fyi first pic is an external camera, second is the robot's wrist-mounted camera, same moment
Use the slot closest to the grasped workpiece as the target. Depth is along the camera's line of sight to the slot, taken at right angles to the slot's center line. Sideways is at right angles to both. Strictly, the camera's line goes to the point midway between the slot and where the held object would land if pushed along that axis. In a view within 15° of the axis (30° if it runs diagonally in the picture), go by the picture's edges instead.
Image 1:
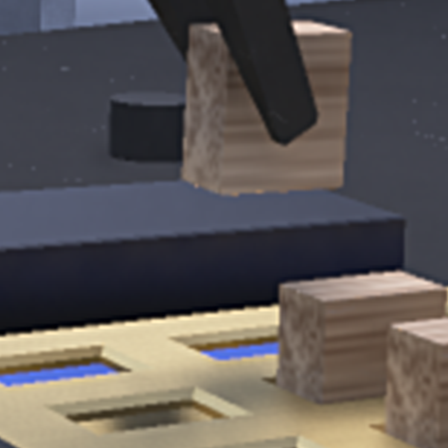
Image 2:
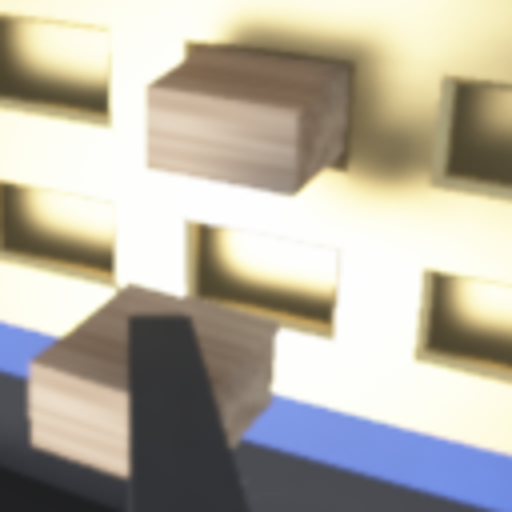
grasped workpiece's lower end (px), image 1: (262, 183)
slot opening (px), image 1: (260, 340)
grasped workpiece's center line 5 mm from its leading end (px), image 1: (263, 156)
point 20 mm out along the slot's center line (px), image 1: (263, 235)
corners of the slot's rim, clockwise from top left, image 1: (177, 338), (296, 324), (342, 343), (221, 357)
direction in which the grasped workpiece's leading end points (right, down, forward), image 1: [-0.04, 0.99, 0.14]
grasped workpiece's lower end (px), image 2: (201, 340)
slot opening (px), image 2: (259, 279)
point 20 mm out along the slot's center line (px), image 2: (208, 331)
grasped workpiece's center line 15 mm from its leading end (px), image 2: (154, 384)
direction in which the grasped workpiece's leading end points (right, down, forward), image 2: [0.51, -0.47, 0.72]
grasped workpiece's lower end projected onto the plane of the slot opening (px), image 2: (281, 258)
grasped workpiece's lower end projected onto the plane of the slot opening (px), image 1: (256, 349)
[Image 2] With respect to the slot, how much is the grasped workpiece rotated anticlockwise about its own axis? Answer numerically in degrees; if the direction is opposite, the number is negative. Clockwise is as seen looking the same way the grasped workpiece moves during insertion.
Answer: -2
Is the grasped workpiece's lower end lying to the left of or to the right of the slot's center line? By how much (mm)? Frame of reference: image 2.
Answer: 0.2 mm right
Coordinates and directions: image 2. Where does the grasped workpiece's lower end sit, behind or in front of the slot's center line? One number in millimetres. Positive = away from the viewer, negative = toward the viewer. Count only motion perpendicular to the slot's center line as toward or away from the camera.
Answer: -6.5
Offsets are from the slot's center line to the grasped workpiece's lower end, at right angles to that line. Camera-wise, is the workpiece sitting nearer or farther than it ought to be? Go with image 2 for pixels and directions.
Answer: nearer
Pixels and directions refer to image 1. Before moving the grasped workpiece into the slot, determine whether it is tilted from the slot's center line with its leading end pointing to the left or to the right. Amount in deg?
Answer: 1° left
